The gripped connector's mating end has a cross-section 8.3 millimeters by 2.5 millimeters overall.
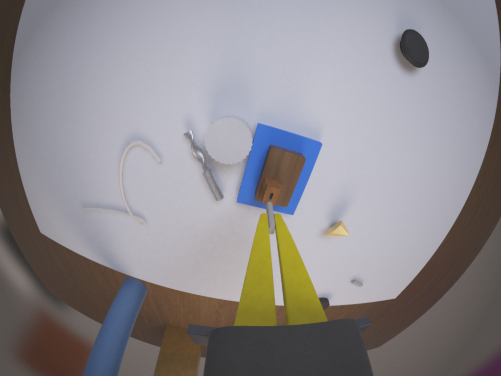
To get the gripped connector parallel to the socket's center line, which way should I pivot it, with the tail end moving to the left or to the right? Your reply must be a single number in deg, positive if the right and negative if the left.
0.2
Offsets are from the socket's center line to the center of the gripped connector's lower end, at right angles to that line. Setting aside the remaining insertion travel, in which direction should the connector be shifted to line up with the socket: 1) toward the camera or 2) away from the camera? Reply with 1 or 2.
1
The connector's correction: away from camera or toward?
Toward the camera.
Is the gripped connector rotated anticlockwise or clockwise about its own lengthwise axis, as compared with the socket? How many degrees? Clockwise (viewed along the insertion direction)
Hard to tell from this view: probably between 11.0° clockwise and 25.0° anticlockwise. I'd look again from closer, or from another side.
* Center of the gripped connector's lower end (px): (268, 202)
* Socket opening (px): (271, 196)
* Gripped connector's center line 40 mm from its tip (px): (271, 224)
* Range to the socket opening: 21.4 cm
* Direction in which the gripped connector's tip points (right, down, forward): [0.02, -0.46, 0.89]
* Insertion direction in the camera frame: [0.02, -0.45, 0.89]
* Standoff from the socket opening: 1.1 mm
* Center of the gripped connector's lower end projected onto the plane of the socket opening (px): (268, 202)
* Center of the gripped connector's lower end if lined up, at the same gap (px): (271, 196)
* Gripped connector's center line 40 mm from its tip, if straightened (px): (271, 224)
